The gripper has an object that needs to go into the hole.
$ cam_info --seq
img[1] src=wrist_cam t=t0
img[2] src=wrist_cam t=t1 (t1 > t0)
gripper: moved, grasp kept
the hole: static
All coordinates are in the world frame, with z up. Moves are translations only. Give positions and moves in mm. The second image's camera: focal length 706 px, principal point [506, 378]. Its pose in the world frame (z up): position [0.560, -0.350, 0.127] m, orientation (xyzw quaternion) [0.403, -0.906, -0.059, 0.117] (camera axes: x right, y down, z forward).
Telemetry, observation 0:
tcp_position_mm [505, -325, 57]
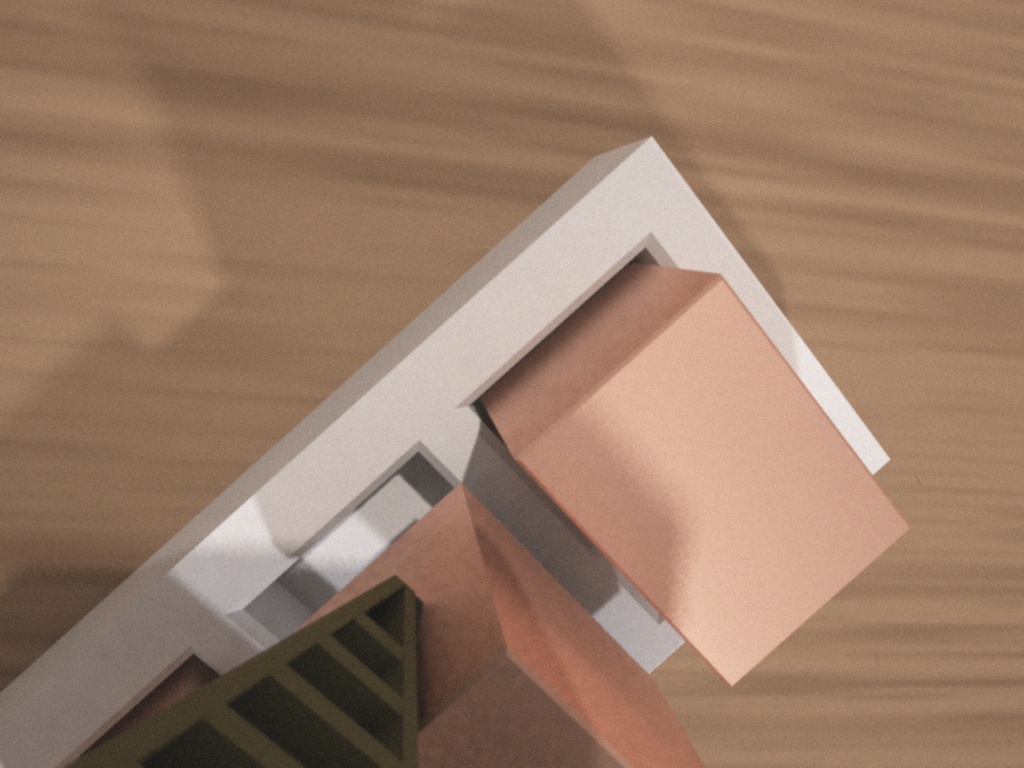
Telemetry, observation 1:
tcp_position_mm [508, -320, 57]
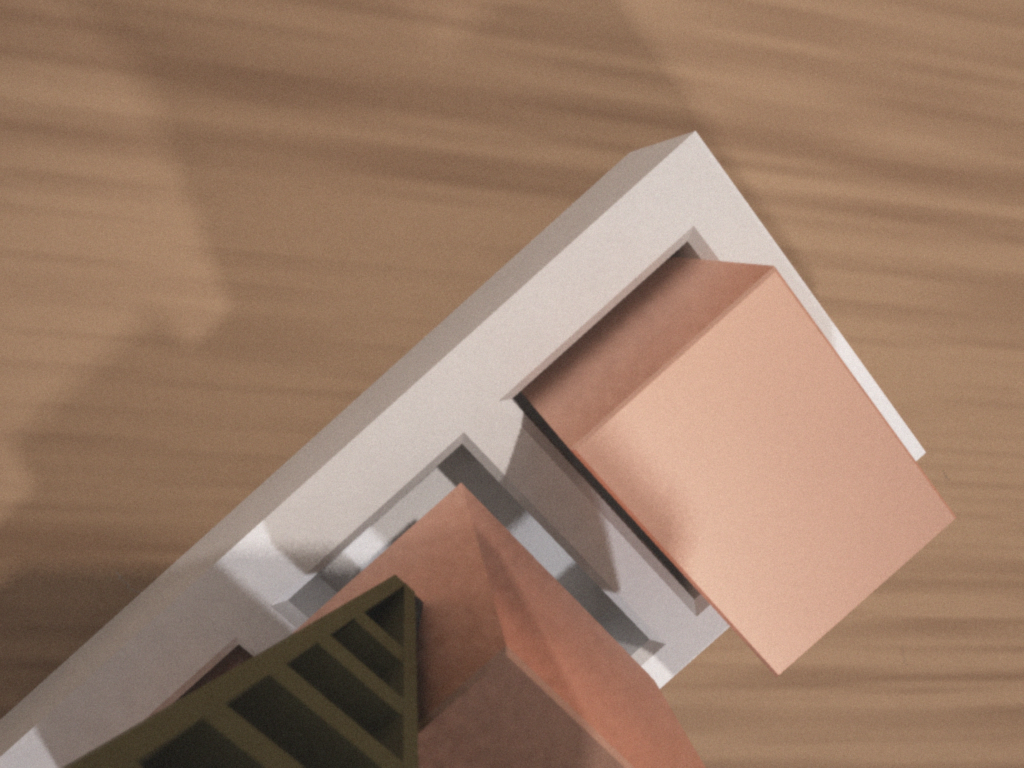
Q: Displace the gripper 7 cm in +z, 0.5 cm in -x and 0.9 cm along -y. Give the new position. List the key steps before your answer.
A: Now at [508, -320, 57]
Move by [-5, -9, 70]
x: 508 - 5 = 503
y: -320 - 9 = -329
z: 57 + 70 = 127
Final answer: [503, -329, 127]
